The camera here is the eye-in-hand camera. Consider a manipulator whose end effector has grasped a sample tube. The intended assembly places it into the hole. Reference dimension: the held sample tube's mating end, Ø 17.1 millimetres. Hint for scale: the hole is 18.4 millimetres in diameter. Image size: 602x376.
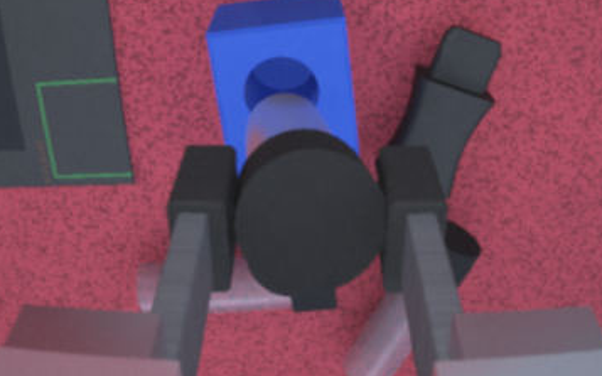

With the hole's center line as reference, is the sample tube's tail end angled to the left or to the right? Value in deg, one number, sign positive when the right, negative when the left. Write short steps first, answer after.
Tip at (285, 131)
50 mm back along its center line: (304, 199)
If it were straight, that would be at (281, 263)
The difference has a component of 20.4 px to the right
At about 6.68 px/mm, that's 20.4 / 6.68 = 3.1 mm
Its tail end leans asin(3.1 / 50) = 4° that way, so its tip points to the left
So: 4

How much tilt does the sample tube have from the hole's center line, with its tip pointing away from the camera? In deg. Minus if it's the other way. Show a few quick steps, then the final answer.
If it were straight, the sample tube would be seen about 24° from end-on
It's seen about 12° from end-on
Its tail end leans 24 - 12 = 12° nearer to the camera, so its tip points further from the camera
So: 12

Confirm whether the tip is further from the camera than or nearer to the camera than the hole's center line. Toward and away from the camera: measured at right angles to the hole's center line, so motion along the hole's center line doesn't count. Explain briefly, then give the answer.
Tip at (285, 131), hole at (281, 92)
Gap along the axis ≈ 21.0 mm
Pushed straight in, it lands at (286, 97)
Its miss has a component of 4.0 px further from the camera
Scale that way ≈ 3.86 px/mm
Offset = 4.0 / 3.86 = 1.0 mm
So: Further

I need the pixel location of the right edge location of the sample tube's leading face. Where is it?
(320, 132)

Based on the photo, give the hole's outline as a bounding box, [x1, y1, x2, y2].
[243, 56, 319, 127]

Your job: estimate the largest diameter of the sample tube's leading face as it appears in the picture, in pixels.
71

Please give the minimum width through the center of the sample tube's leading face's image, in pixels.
69

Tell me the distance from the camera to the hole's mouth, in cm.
17.3 cm

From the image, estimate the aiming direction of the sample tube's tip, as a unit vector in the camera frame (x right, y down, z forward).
[-0.10, -0.15, 0.98]
